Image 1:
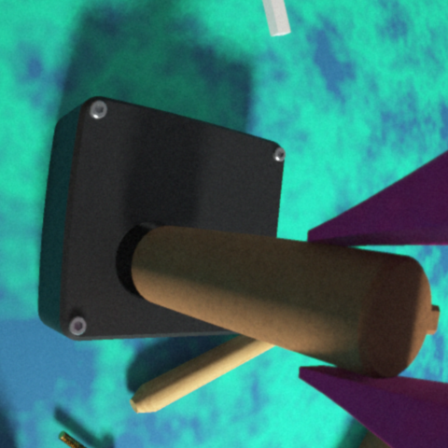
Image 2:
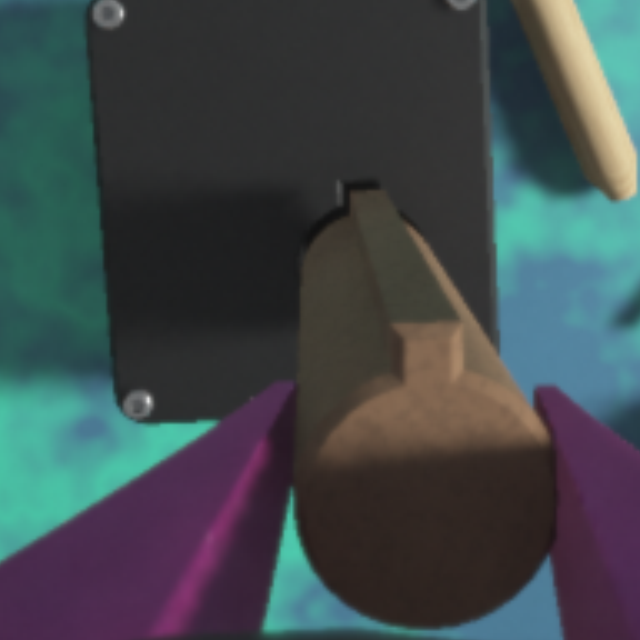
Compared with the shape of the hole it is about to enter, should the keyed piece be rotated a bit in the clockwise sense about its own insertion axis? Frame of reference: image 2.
No

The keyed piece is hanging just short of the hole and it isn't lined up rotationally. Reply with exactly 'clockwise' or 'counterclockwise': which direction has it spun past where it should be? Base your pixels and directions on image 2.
clockwise

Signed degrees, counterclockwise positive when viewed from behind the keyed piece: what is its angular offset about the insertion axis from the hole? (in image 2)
-2

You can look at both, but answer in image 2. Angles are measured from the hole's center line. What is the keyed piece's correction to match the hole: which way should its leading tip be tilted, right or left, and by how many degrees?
Right, 3 degrees

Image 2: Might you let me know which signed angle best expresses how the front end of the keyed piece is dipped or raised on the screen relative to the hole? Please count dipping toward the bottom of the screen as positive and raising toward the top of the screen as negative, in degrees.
+2°

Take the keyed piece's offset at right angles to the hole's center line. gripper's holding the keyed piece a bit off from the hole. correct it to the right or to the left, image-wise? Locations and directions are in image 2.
to the left
